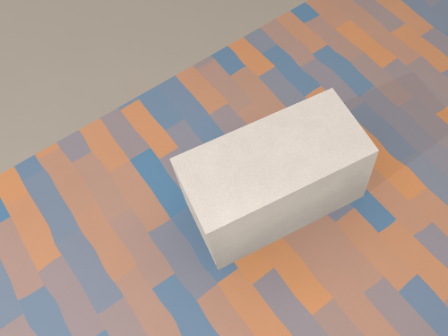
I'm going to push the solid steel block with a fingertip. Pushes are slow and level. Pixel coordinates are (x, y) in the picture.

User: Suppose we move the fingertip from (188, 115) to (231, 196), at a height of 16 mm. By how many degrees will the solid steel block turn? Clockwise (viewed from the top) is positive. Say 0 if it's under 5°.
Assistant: -25
